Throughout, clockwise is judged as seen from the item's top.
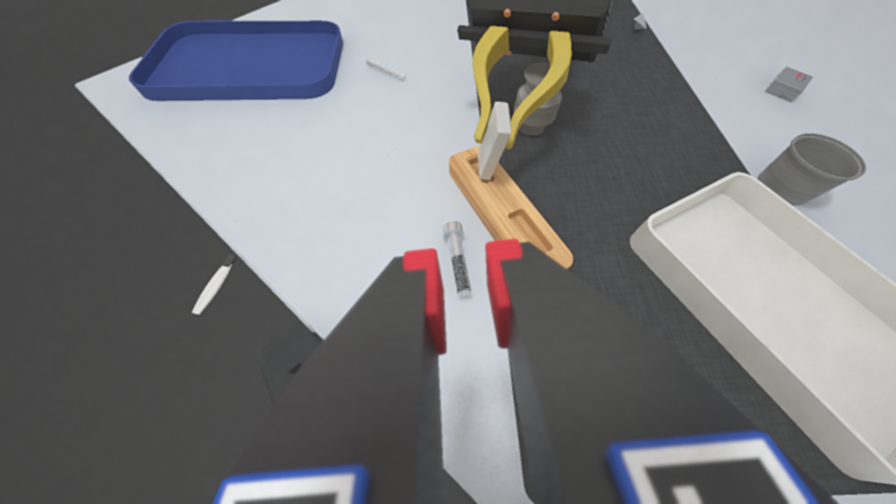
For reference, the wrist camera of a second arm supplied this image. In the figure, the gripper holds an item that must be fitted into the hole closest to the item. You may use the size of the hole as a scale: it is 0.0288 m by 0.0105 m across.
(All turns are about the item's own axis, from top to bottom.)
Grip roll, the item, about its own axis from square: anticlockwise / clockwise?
Anticlockwise

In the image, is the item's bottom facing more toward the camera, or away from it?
Away

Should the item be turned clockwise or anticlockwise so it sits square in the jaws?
Clockwise
